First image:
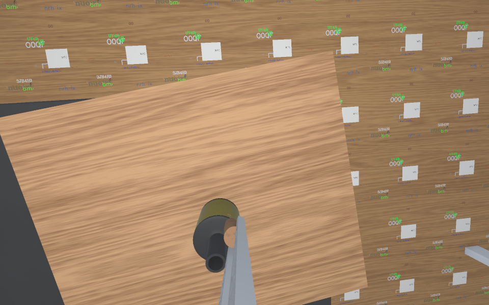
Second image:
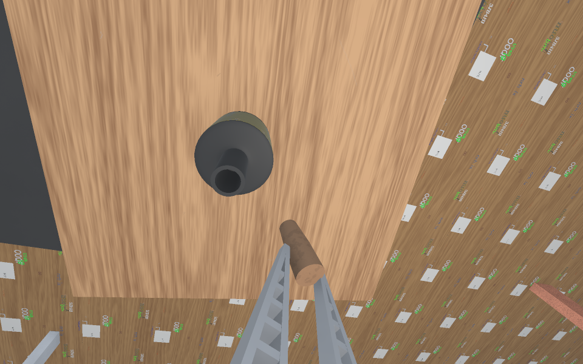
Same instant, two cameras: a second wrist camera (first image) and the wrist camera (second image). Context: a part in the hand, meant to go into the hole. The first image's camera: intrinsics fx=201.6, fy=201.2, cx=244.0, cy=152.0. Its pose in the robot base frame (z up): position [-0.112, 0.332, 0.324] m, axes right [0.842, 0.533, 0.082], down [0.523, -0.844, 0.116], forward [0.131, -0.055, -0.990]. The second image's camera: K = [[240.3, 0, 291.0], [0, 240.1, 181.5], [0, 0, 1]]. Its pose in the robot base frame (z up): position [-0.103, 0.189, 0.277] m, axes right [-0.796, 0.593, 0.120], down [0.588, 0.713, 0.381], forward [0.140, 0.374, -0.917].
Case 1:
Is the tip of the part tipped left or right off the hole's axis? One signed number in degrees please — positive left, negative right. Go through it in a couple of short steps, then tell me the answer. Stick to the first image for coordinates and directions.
Tip at (231, 224)
30 mm back along its center line: (233, 234)
If it were straight, that would be at (231, 243)
The difference has a component of 1.5 px right
At about 1.34 px/mm, that's 1.5 / 1.34 = 1.1 mm
Its tail end leans asin(1.1 / 30) = 2° that way, so its tip points left
Final answer: 2
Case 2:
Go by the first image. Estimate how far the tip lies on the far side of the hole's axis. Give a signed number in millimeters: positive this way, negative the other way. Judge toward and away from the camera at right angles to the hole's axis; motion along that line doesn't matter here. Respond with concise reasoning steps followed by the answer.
The first image: tip at (231, 224), hole at (215, 263)
The second image: tip at (288, 226), hole at (228, 181)
Let g be the gap along the axis, d the offset away from the first image's camera, and s the offset to the right in the first image
s ≈ 12.7 mm
In the first image it looks -30.9 mm out along the axis: 0.58 g + 0.81 d - 0.04 s = -30.9
In the second image it looks 41.9 mm across the axis (right is positive): -1.0 d - 0.04 s = 41.9
Solving: g = 6.8 mm, d = -42.4 mm
Final answer: -42.4
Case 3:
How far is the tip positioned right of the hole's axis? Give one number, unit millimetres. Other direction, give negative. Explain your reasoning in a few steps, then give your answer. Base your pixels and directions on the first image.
Tip at (231, 224), hole at (215, 263)
Gap along the axis ≈ 7.2 mm
Pushed straight in, it lands at (231, 220)
Its miss has a component of 13.6 px right
Scale that way ≈ 1.07 px/mm
Offset = 13.6 / 1.07 = 12.7 mm
Final answer: 12.7
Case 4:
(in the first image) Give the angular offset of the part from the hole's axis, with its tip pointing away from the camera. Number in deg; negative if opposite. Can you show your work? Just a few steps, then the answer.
Tip at (231, 224)
30 mm back along its center line: (233, 234)
If it were straight, that would be at (231, 243)
The difference has a component of 8.4 px closer to the camera
At about 1.27 px/mm, that's 8.4 / 1.27 = 6.6 mm
Its tail end leans asin(6.6 / 30) = 13° that way, so its tip points farther from the camera
Final answer: 13
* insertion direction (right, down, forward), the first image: [-0.08, -0.12, 0.99]
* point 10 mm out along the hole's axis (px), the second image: (225, 188)
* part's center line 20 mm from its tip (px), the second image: (298, 250)
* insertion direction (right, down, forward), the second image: [-0.12, -0.38, 0.92]
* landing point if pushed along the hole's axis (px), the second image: (286, 220)
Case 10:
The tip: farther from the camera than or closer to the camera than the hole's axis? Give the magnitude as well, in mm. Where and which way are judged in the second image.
26.6 mm farther
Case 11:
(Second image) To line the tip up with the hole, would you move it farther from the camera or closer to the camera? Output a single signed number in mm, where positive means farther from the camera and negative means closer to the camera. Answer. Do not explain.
-26.6
